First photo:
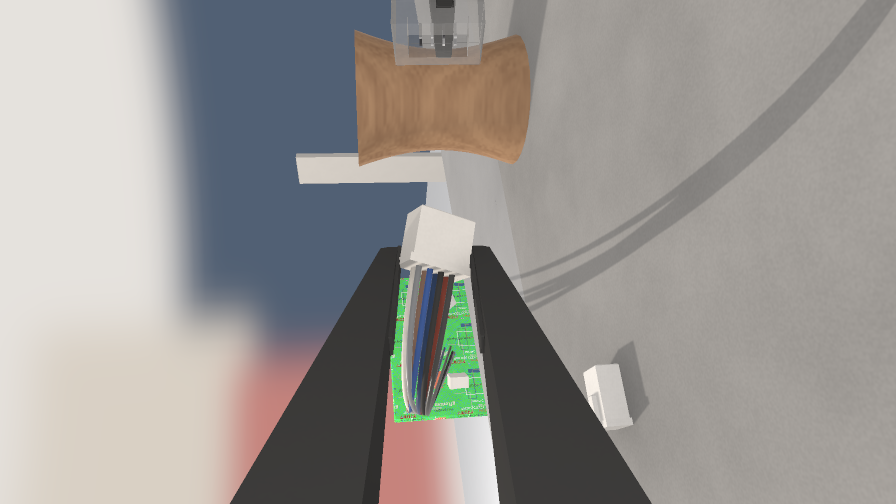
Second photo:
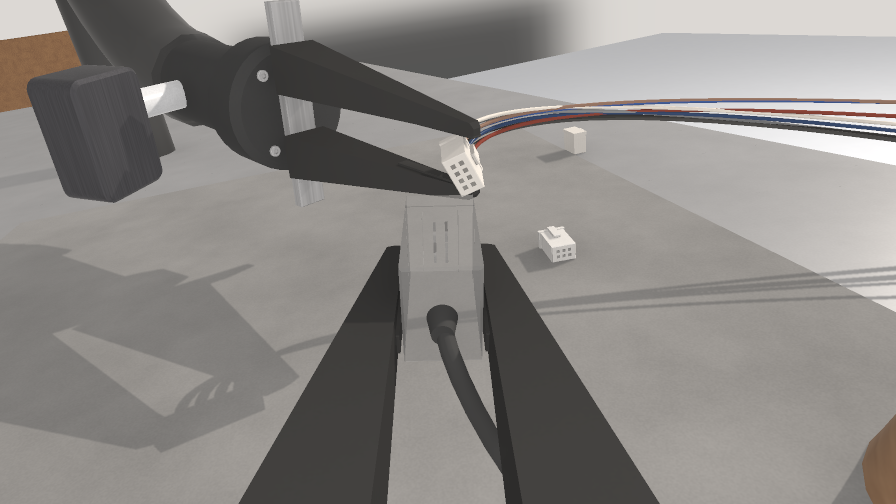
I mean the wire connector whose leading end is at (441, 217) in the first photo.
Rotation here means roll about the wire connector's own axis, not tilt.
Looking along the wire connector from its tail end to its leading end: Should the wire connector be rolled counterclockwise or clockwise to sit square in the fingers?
counterclockwise

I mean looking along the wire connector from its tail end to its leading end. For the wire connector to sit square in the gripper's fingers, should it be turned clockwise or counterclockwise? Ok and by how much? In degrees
27 degrees counterclockwise
